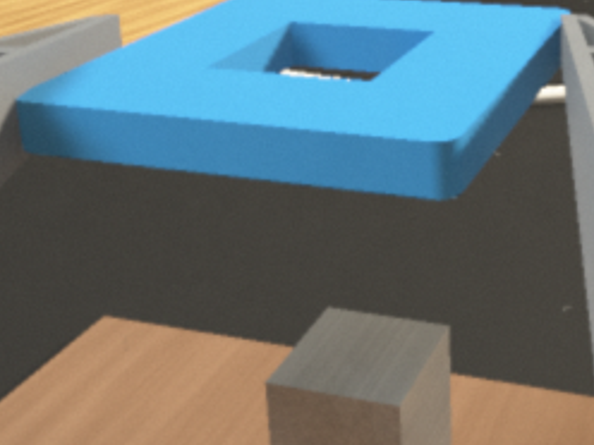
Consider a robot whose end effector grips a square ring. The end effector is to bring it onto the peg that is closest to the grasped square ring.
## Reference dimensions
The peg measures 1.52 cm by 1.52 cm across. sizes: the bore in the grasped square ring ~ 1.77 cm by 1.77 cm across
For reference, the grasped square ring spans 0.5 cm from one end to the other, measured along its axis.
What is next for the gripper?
Move the square ring 1.9 mm to the right and 3.8 mm toward the viewer. Then push it straight on.

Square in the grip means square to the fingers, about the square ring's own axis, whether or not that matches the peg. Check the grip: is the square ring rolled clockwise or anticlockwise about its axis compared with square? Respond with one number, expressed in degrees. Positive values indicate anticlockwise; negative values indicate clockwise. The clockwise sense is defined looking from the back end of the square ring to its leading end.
-16.0
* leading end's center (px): (329, 96)
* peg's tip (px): (361, 352)
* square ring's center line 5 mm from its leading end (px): (326, 50)
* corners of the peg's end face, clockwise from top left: (328, 307), (448, 325), (399, 406), (265, 382)
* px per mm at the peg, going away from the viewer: 5.2
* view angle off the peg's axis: 56.9°
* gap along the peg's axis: 28.8 mm
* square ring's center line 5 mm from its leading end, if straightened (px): (327, 51)
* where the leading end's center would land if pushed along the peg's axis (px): (342, 335)
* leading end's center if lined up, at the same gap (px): (348, 107)
